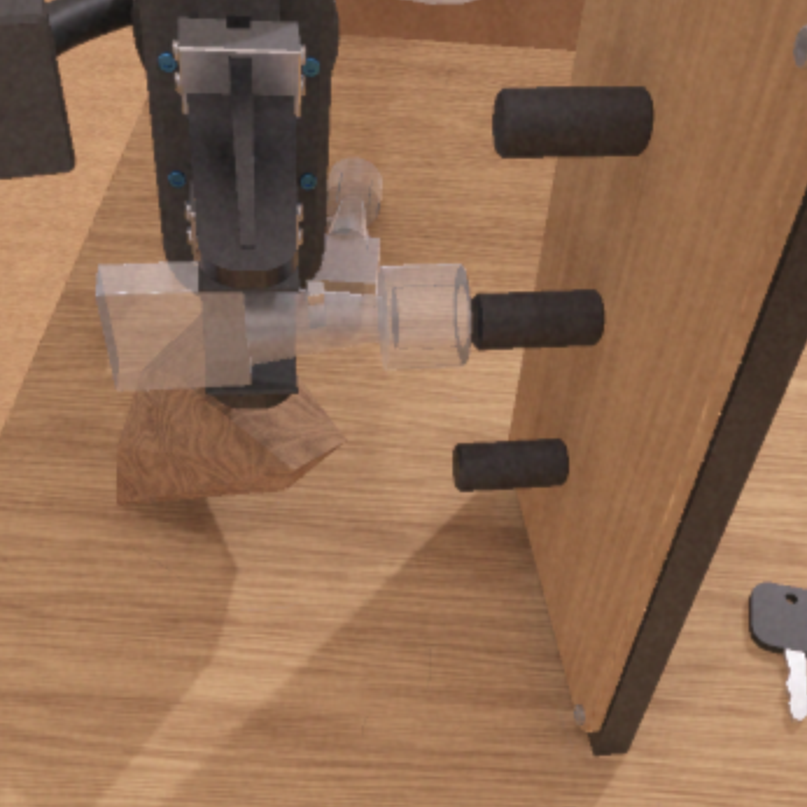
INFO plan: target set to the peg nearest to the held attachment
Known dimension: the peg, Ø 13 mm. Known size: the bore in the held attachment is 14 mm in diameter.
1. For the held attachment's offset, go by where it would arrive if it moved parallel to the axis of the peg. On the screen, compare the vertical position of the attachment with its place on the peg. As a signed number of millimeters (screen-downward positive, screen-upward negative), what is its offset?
-2 mm

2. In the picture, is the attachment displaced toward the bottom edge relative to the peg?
No

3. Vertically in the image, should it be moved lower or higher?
Lower
